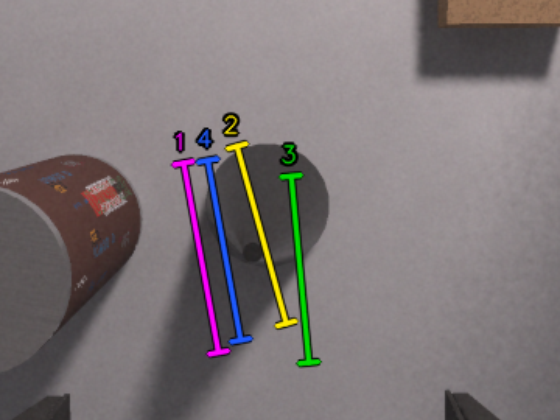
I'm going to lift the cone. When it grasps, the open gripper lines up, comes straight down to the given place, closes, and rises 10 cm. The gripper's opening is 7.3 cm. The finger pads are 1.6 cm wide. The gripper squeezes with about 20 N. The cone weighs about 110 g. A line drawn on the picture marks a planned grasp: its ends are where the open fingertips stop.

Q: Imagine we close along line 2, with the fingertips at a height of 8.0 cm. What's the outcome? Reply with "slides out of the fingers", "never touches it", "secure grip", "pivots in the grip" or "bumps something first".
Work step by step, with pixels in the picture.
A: Open fingertips: (236, 146) and (286, 323)
Way in: clear.
The fingers overlap it by 2.7 cm from their tips.
Width at the pads: 2.0 cm
Once gripped, the pads press on it about 15° from head-on.
Weight: about 110 g
Center of mass: (264, 215), 0.1 cm horizontally from the middle of where it's gripped
The pads can hold that.
Answer: secure grip
